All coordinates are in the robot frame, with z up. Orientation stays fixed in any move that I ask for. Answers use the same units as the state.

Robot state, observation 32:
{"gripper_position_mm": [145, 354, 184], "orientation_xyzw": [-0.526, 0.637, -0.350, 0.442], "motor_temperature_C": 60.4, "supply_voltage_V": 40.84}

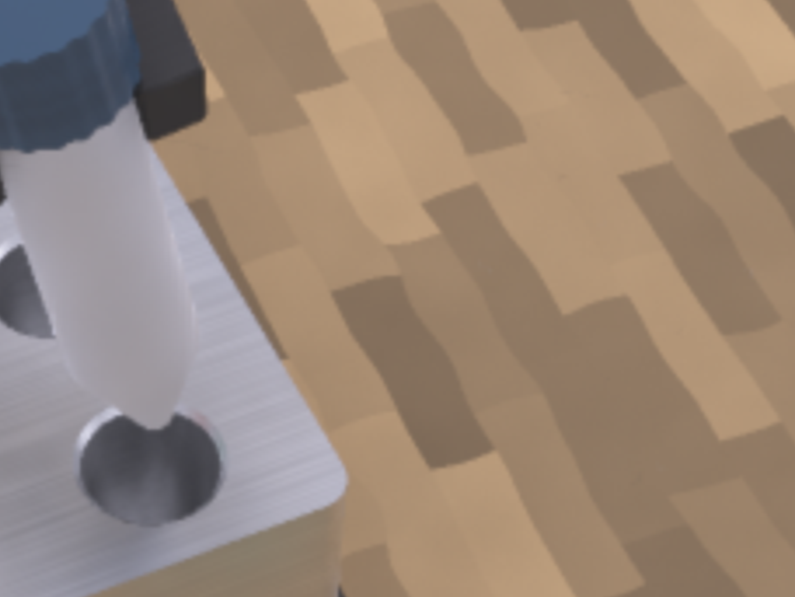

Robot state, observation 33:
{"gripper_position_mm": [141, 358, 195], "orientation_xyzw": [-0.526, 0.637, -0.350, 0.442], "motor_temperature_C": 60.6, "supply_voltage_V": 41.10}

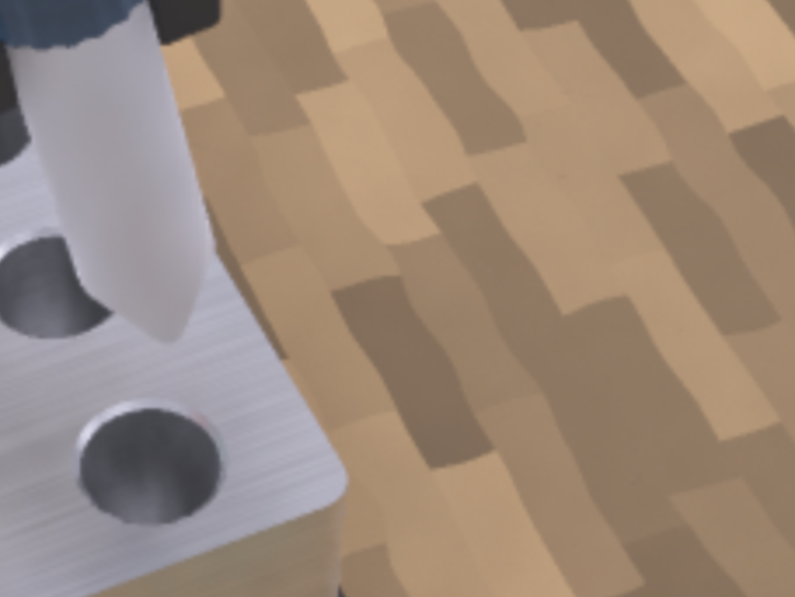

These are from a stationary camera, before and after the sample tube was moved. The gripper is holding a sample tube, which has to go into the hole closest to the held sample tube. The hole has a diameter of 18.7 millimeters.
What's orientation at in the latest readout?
[-0.526, 0.637, -0.350, 0.442]
